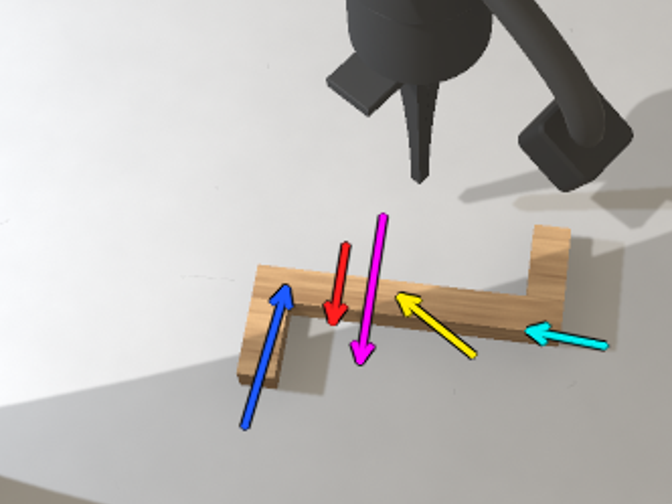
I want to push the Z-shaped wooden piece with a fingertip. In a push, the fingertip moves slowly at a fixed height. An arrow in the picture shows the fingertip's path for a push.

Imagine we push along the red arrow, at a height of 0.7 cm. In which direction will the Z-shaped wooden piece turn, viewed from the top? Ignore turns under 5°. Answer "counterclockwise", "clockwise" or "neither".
counterclockwise
